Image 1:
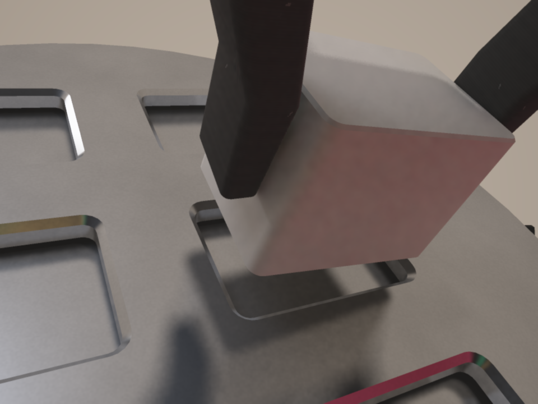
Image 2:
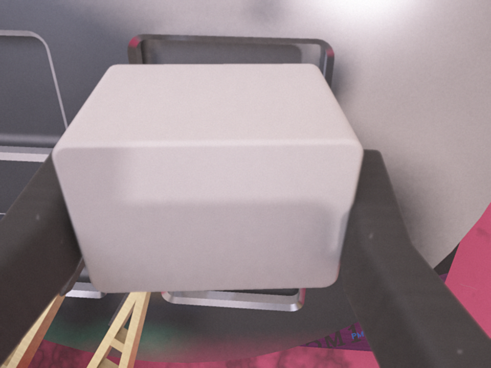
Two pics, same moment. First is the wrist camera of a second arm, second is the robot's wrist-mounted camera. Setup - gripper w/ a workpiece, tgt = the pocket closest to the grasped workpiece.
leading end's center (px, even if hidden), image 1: [312, 211]
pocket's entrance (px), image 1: [303, 240]
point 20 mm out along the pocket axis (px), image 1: [323, 191]
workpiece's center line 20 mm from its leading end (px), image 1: [344, 157]
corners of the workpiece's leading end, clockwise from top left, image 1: [199, 164], [352, 167], [419, 256], [251, 276]
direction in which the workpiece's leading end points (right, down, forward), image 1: [-0.35, 0.71, 0.60]
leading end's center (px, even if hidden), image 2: [216, 131]
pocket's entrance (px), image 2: [229, 109]
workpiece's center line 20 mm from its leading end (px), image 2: [215, 168]
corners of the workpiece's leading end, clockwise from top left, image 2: [108, 66], [318, 65], [305, 184], [130, 186]
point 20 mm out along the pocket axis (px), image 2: [222, 136]
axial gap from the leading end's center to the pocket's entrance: 13.9 mm
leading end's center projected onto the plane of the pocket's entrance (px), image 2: [222, 113]
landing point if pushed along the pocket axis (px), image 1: [299, 245]
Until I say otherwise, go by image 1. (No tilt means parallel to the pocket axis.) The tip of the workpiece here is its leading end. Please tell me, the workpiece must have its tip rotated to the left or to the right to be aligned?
To the right.
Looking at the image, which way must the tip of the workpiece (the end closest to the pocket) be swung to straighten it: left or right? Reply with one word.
right
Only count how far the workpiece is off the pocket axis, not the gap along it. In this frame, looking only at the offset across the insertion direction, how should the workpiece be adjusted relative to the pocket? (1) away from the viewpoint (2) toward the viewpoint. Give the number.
1
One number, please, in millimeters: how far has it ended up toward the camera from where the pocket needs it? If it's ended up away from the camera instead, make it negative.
+2.7 mm
